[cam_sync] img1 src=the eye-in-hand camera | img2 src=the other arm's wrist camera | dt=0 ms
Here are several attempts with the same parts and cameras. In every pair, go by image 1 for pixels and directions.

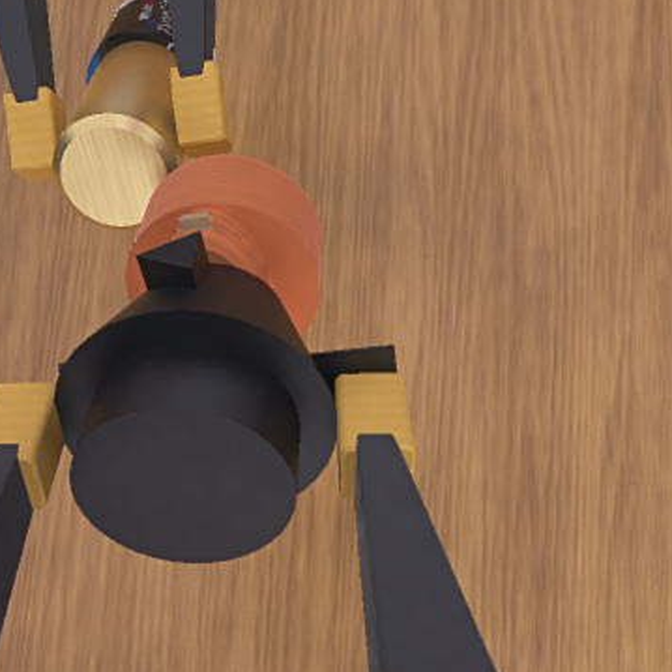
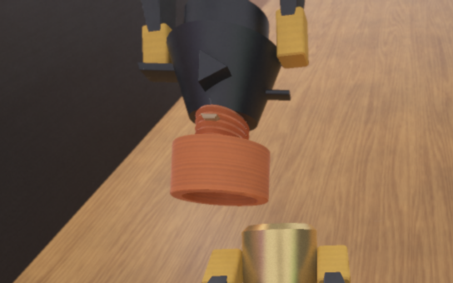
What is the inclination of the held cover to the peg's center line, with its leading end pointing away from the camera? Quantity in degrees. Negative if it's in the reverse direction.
-3
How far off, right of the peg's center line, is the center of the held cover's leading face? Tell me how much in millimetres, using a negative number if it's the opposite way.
+23.5
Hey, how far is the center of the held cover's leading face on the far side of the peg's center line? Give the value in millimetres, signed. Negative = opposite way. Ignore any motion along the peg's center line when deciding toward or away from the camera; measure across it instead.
+0.2
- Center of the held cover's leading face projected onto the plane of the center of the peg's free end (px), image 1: [235, 210]

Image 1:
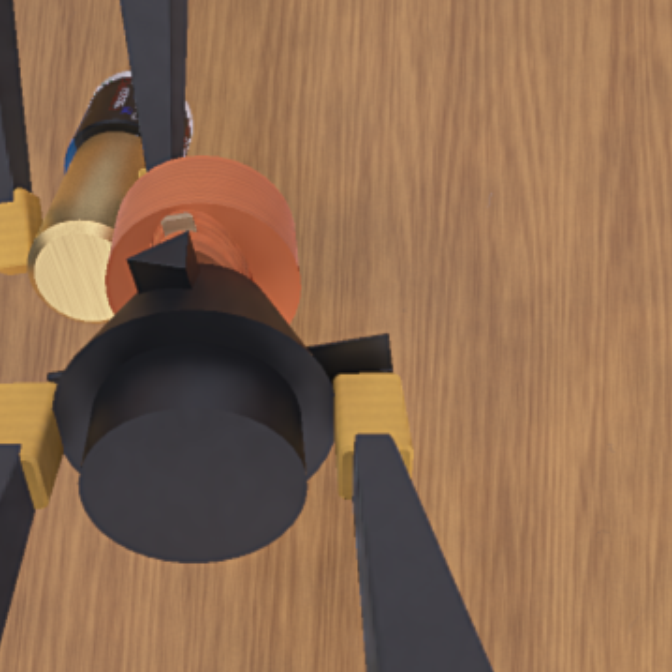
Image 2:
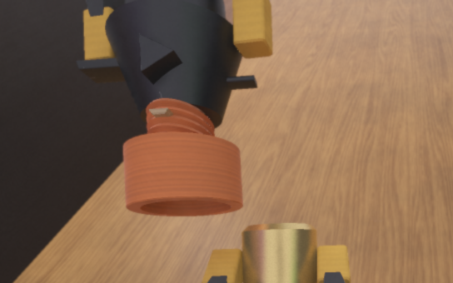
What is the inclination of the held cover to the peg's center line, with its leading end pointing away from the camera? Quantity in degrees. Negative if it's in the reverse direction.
-1
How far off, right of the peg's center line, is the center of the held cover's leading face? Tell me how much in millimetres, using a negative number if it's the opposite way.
+19.8
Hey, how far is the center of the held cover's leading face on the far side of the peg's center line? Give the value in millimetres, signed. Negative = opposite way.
-19.3
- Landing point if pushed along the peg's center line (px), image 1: [208, 223]

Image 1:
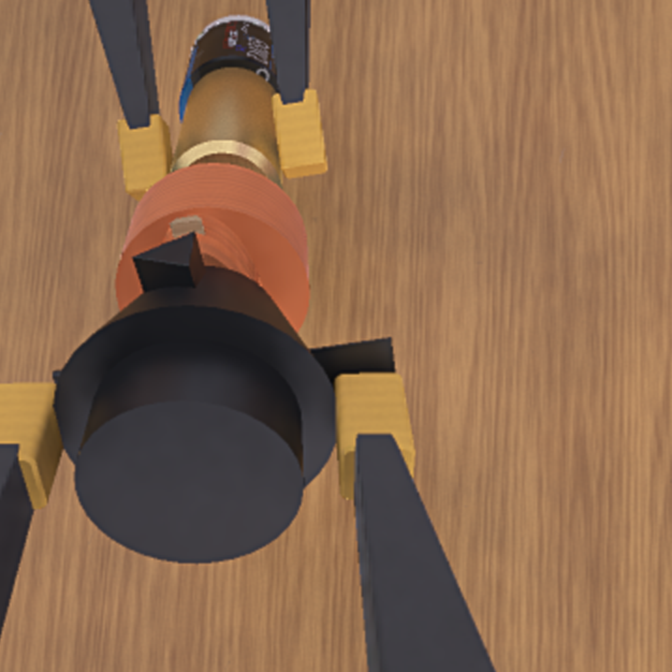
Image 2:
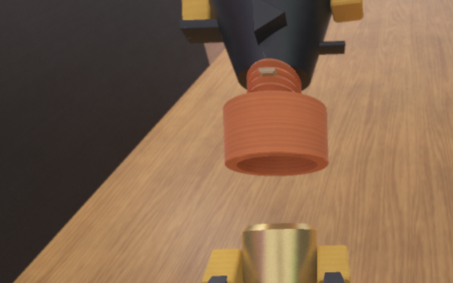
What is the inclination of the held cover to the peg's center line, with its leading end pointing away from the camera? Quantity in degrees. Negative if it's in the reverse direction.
0
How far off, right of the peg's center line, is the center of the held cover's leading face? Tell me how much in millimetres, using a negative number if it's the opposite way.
0.0
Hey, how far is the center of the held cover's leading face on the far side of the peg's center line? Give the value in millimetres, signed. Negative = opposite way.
0.0
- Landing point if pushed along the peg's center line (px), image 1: [224, 199]

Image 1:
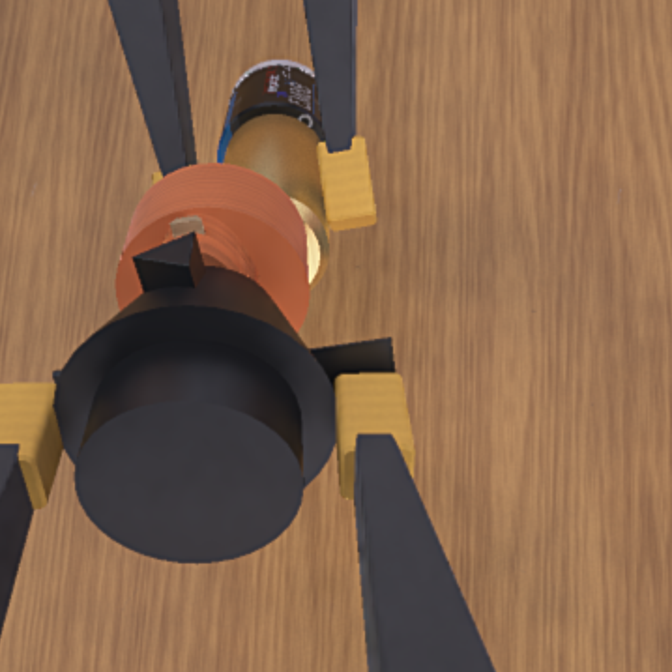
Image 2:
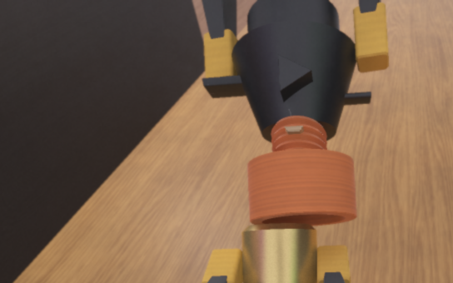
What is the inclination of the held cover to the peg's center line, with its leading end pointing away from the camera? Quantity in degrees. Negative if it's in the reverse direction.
-2
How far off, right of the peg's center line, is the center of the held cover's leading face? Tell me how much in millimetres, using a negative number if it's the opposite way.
-9.1
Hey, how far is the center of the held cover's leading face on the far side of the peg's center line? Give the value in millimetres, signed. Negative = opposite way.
-1.1
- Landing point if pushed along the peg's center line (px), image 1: [219, 243]
